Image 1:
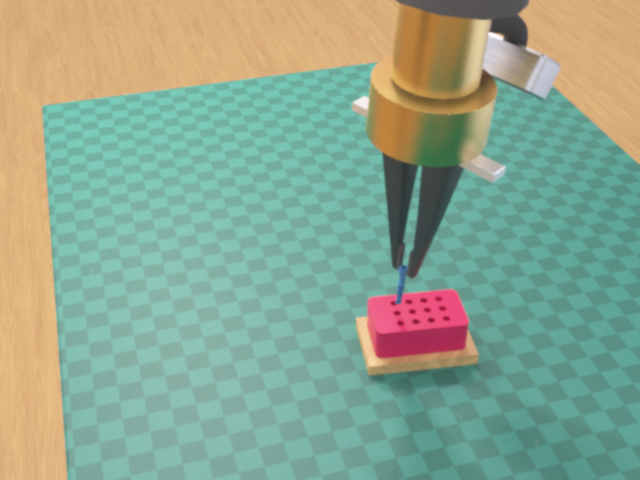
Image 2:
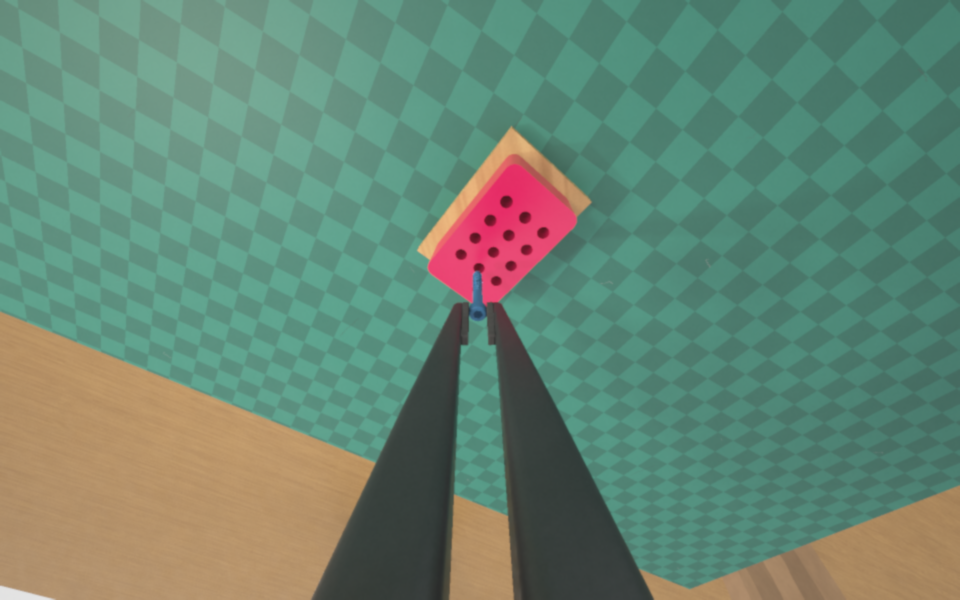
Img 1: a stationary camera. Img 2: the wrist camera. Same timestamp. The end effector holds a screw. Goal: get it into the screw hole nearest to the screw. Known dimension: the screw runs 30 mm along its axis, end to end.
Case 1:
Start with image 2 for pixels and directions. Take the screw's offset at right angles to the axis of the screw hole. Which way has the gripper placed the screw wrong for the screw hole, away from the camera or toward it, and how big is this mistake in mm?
Toward the camera, 0.8 mm.

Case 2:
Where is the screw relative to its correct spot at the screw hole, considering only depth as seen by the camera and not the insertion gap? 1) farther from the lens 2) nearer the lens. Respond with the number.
2

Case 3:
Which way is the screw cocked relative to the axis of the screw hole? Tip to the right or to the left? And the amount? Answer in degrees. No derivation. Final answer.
Left, 4.7 degrees

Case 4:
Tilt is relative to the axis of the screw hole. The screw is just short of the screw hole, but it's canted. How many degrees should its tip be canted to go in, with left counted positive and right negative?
-4.7°

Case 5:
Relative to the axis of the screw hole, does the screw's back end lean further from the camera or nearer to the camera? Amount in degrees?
Nearer, 1.2 degrees
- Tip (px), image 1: (398, 302)
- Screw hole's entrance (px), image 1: (397, 313)
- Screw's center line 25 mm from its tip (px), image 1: (403, 273)
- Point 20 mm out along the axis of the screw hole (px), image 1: (398, 289)
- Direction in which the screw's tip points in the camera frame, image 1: [-0.06, 0.78, 0.63]
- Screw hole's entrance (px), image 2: (479, 268)
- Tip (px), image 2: (477, 275)
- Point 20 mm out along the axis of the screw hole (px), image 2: (475, 291)
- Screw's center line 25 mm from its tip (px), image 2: (477, 307)
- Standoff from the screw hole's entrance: 8.4 mm
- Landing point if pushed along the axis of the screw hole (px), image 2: (478, 266)
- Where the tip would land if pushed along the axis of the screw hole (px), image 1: (397, 312)

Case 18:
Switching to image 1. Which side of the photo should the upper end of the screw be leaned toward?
The left.

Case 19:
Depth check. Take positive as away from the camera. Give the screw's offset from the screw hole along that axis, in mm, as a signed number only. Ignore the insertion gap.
+0.7

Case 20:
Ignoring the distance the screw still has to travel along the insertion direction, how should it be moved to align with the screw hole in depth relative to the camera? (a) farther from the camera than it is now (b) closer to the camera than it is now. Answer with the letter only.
b
